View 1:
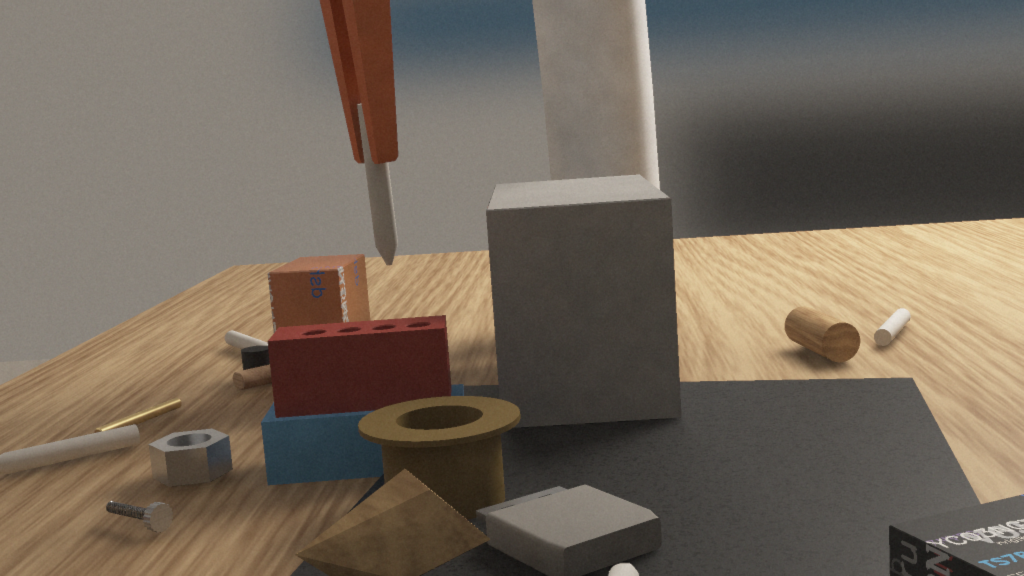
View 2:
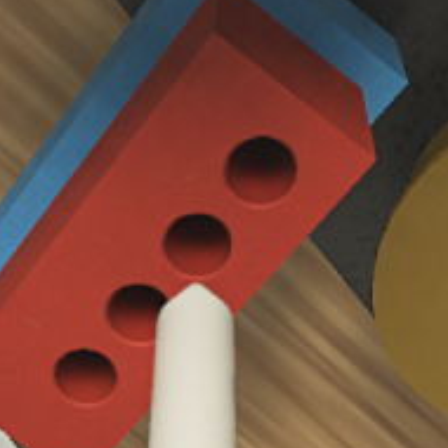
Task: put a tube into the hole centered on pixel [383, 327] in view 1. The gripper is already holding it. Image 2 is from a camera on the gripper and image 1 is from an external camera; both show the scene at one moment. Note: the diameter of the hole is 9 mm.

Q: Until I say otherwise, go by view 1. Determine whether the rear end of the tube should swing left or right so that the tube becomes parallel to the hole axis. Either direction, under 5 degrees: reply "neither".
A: neither
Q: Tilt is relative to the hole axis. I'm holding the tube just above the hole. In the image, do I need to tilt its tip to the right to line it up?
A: No
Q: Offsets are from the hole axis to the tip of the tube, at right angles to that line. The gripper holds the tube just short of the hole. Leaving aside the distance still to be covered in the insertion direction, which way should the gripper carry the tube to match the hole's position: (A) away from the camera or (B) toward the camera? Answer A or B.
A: B
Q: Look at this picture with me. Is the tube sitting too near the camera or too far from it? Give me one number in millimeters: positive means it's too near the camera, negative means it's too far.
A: -2 mm
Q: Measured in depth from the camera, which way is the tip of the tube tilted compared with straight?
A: Away from the camera
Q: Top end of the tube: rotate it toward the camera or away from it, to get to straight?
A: Away
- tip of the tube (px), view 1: (389, 264)
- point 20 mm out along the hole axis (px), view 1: (378, 274)
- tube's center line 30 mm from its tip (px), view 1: (379, 184)
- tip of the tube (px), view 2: (196, 291)
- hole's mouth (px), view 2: (197, 246)
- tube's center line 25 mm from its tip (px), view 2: (193, 417)
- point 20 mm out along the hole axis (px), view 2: (189, 315)
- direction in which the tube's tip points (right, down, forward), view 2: [0.09, -0.62, 0.78]
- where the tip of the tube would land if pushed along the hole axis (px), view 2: (204, 214)
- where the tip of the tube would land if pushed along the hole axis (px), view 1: (394, 325)
